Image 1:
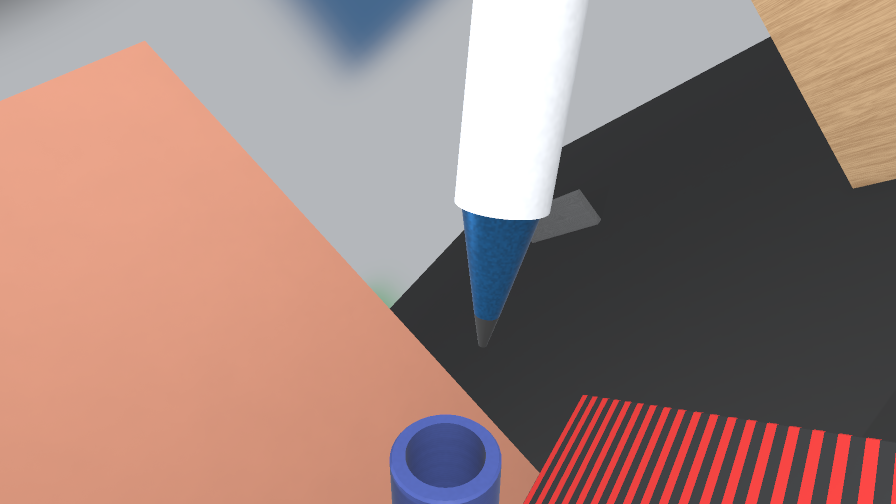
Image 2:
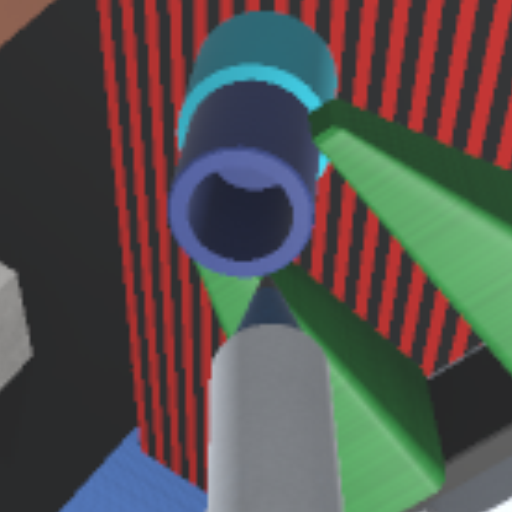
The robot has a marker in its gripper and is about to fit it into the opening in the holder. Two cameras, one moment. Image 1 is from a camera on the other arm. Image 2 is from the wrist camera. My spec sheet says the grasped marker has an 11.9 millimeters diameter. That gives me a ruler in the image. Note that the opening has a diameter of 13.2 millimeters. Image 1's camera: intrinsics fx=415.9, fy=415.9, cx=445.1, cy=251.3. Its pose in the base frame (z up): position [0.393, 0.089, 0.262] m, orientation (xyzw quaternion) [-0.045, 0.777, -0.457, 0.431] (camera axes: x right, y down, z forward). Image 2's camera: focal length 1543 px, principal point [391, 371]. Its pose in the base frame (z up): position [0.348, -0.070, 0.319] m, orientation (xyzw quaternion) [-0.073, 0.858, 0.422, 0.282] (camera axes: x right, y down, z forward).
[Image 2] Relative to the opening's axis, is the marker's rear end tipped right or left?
right

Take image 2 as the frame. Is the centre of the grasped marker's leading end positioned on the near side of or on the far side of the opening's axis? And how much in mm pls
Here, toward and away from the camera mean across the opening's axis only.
near side, 3.3 mm

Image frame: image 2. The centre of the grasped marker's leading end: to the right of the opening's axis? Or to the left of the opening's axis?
right

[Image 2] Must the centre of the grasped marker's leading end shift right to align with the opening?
no

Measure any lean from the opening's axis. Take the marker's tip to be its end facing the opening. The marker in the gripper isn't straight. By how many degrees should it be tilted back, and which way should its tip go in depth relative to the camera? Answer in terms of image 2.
2°, tip toward the camera

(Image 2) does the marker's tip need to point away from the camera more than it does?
no

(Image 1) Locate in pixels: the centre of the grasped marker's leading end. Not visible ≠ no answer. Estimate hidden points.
[482, 345]

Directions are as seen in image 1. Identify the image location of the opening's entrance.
[445, 452]

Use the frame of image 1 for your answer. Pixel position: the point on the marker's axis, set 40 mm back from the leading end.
[525, 33]

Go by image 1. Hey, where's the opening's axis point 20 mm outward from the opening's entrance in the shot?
[445, 347]

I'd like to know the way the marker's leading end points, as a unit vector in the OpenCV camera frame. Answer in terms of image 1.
[-0.08, 0.92, 0.38]

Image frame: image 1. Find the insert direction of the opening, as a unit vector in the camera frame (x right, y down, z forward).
[0.00, 0.94, 0.35]

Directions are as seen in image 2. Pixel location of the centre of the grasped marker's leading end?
[267, 279]

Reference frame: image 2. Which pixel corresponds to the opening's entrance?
[240, 214]

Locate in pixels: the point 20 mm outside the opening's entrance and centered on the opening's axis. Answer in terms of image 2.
[225, 293]

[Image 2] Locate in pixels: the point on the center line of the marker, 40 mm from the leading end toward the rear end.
[274, 485]

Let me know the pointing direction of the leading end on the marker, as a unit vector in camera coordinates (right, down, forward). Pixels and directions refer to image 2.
[-0.09, -0.51, 0.85]

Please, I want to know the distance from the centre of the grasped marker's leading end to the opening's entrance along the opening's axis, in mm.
21.0 mm

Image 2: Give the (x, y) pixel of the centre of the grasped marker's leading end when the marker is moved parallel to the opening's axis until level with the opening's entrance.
[278, 197]

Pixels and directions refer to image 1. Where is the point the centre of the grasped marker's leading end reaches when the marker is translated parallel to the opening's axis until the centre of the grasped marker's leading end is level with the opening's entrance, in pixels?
[478, 457]

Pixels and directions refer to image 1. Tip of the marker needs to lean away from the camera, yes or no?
No

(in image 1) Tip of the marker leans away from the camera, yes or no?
Yes

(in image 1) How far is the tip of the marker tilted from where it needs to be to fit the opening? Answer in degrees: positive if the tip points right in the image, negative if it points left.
-5°
